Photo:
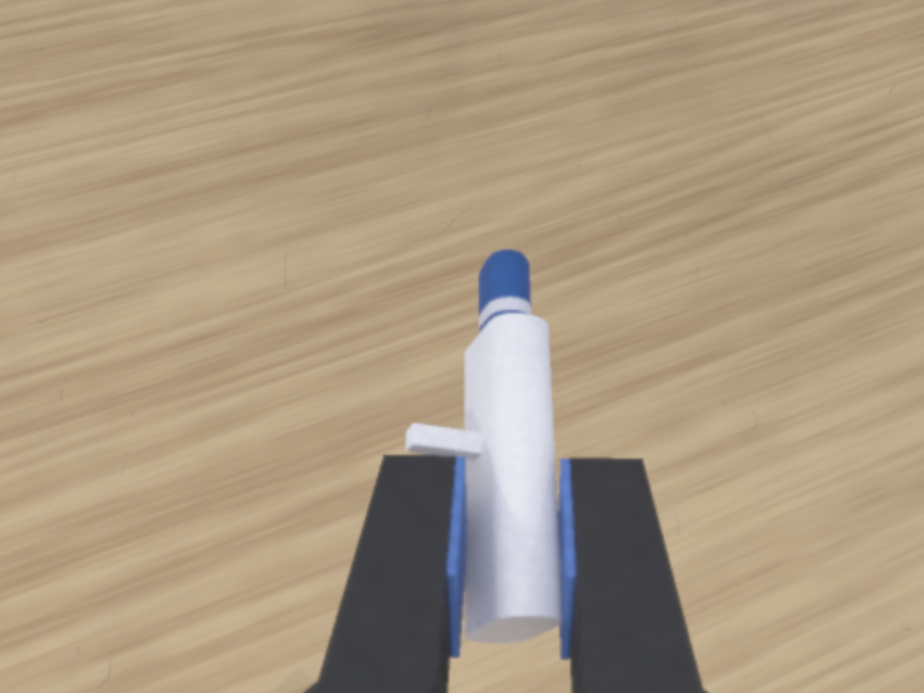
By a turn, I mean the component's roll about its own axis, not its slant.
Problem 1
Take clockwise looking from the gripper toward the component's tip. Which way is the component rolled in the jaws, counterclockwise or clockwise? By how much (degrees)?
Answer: 23° clockwise
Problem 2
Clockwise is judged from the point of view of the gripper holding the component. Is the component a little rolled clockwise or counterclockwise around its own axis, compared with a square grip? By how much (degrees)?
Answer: 23° clockwise
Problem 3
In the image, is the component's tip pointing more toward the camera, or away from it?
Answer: Away
